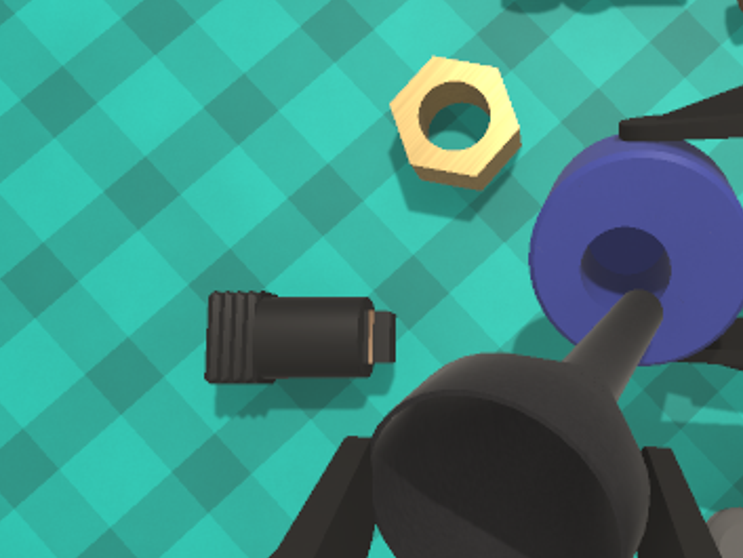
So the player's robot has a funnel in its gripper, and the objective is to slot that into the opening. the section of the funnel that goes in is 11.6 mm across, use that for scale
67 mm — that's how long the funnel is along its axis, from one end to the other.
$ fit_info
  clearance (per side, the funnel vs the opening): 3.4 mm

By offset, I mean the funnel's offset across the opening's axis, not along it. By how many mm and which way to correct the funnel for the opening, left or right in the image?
3.3 mm left

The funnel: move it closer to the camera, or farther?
Closer

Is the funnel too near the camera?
No

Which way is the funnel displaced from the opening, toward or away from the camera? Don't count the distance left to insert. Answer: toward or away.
away

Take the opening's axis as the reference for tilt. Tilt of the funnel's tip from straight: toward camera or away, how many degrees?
Toward, 3°

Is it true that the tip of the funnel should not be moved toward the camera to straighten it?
Yes

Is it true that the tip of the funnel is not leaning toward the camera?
No

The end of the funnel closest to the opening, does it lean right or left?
It leans right.
